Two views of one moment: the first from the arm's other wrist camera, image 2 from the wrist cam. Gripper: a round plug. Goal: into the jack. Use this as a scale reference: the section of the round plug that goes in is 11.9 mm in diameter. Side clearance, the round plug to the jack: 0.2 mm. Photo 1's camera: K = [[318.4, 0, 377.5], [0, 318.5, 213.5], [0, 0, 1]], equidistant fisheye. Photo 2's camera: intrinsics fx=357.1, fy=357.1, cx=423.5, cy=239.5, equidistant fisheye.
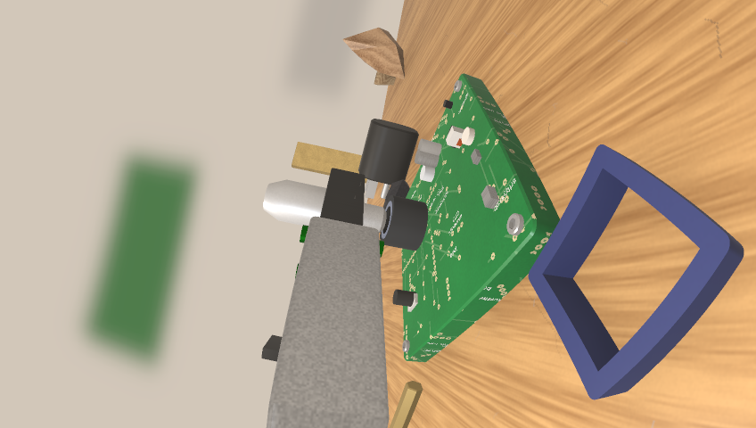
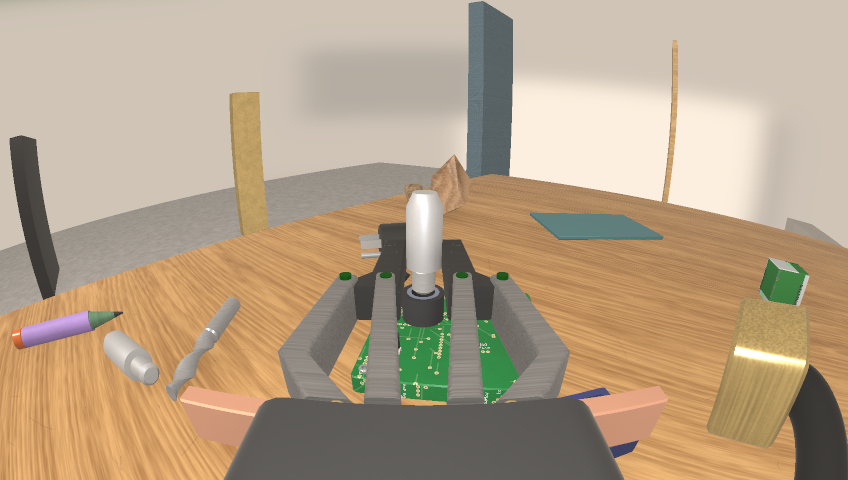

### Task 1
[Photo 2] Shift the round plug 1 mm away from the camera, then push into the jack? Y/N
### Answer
Yes. It's already straight, so go ahead.
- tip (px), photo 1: (383, 221)
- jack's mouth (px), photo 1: (386, 219)
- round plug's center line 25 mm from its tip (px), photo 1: (327, 209)
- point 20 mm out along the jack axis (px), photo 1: (341, 210)
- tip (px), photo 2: (423, 290)
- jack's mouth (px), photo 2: (423, 291)
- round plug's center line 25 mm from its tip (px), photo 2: (424, 245)
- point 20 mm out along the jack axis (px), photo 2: (423, 256)
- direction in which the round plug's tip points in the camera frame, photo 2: [-0.02, 0.94, 0.33]
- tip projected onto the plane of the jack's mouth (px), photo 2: (423, 293)
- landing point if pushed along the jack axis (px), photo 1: (386, 221)

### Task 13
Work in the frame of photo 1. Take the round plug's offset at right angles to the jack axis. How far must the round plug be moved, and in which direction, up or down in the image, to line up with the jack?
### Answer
1 mm up

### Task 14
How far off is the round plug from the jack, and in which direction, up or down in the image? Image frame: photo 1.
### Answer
1 mm down
